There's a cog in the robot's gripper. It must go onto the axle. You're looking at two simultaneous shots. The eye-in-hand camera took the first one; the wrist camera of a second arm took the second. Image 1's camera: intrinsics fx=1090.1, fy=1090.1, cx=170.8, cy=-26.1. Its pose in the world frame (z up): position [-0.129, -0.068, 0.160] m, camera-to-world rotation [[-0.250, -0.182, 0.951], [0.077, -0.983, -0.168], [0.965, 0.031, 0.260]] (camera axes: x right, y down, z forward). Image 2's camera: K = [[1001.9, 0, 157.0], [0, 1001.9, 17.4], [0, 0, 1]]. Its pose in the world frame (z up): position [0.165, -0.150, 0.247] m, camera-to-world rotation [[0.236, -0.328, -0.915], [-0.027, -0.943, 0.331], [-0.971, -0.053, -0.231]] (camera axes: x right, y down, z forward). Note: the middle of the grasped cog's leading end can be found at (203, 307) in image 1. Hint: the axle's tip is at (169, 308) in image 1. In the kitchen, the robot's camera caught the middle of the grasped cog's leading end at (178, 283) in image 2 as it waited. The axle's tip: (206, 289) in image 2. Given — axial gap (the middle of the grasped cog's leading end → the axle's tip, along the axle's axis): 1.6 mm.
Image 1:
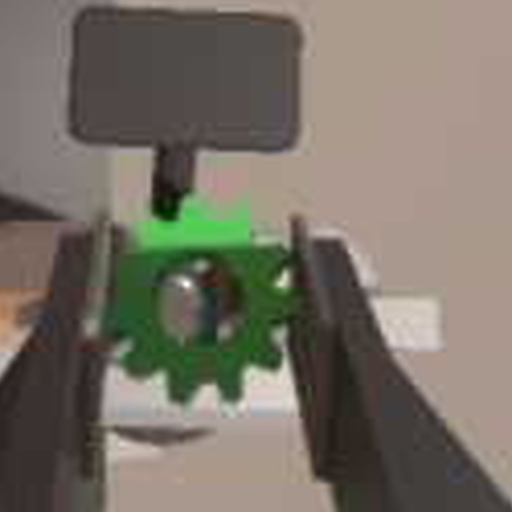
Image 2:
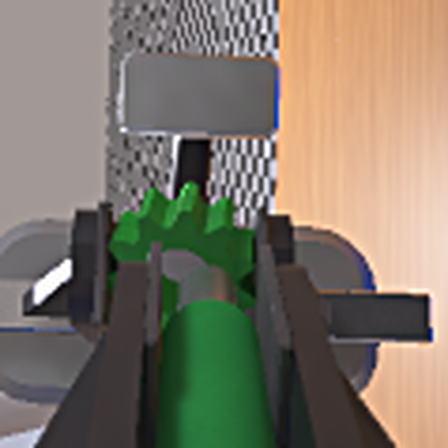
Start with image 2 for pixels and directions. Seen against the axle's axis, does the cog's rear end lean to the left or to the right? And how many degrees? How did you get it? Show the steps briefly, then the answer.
Leading end at (178, 283)
10 mm back along its center line: (184, 254)
If it were straight, that would be at (178, 257)
The difference has a component of 5.9 px to the right
At about 5.79 px/mm, that's 5.9 / 5.79 = 1.0 mm
Its rear end leans asin(1.0 / 10) = 6° that way, so its leading end points to the left
Answer: right, 6°

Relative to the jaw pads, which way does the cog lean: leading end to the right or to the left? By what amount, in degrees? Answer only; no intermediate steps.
left, 6°

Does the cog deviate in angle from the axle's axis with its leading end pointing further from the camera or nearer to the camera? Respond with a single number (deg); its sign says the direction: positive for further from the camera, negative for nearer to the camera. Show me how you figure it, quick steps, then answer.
Leading end at (178, 283)
10 mm back along its center line: (184, 254)
If it were straight, that would be at (178, 257)
The difference has a component of 3.1 px nearer to the camera
At about 5.45 px/mm, that's 3.1 / 5.45 = 0.6 mm
Its rear end leans asin(0.6 / 10) = 3° that way, so its leading end points further from the camera
Answer: 3
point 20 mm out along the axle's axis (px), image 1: (171, 299)
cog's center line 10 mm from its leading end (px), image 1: (198, 298)
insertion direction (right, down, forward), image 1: [-0.01, 0.34, 0.94]
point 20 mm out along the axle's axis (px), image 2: (203, 240)
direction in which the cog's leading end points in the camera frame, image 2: [-0.12, 0.23, -0.96]
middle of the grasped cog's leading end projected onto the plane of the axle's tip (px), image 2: (178, 287)
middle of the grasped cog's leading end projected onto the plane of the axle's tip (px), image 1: (202, 307)
